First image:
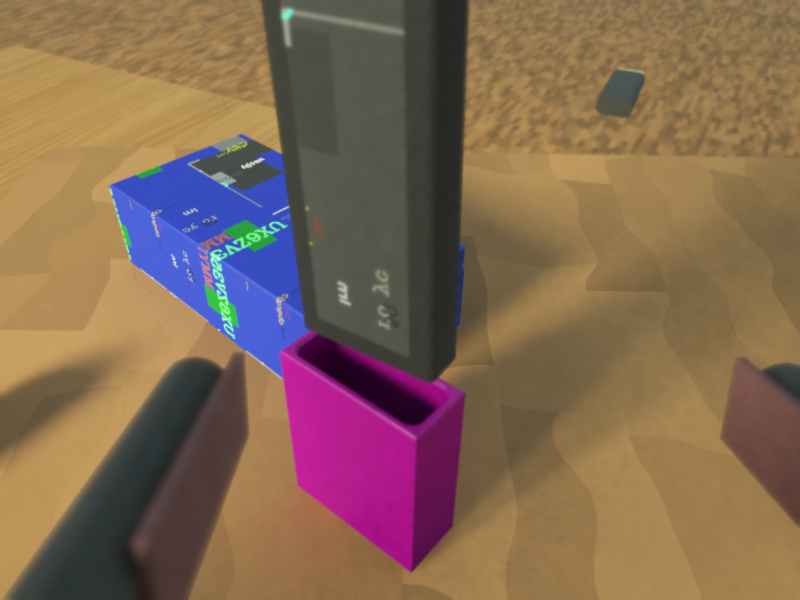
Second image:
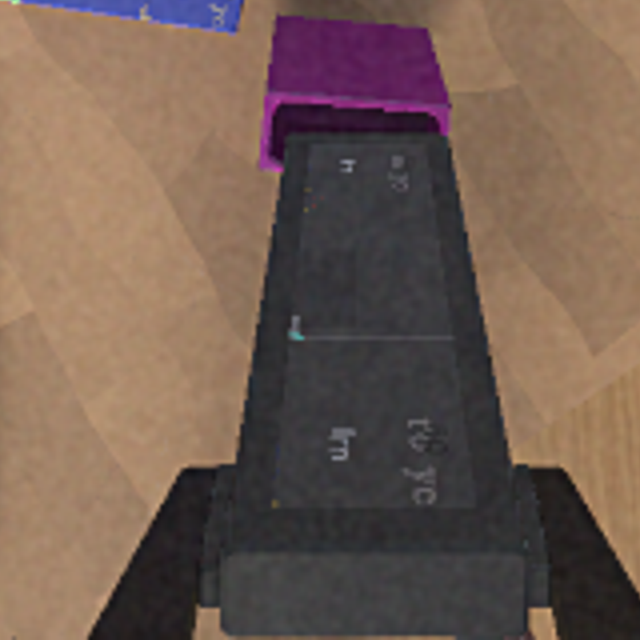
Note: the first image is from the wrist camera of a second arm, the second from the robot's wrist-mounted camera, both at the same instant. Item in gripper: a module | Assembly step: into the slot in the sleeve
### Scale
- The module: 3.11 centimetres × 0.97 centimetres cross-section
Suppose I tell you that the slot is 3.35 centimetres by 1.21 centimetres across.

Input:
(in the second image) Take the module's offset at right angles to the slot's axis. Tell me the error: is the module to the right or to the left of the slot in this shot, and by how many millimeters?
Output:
To the right, 2.1 millimeters
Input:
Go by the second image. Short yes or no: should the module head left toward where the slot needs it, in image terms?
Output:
Yes
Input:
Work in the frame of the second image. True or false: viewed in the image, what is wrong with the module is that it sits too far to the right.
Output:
True
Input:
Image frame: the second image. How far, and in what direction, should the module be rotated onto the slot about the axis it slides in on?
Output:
6 degrees clockwise
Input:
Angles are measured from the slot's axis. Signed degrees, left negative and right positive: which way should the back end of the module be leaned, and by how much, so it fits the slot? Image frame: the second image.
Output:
+2°
